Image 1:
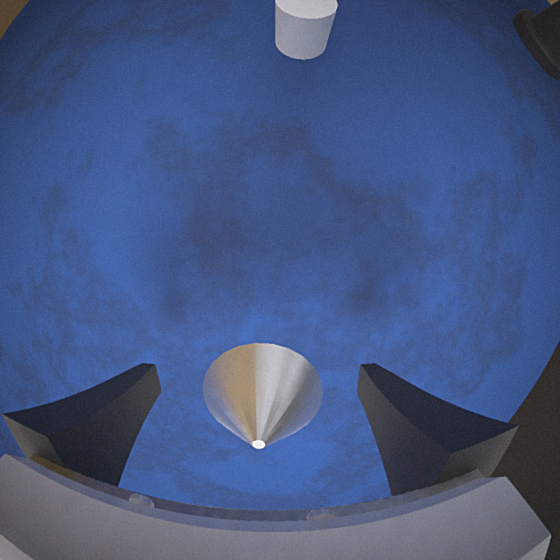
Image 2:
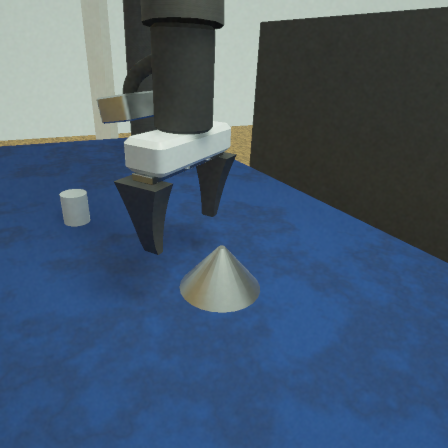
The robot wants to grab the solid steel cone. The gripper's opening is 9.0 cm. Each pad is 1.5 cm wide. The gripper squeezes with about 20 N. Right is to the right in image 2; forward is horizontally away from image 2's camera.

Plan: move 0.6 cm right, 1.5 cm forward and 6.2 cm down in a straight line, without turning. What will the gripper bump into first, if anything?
The table
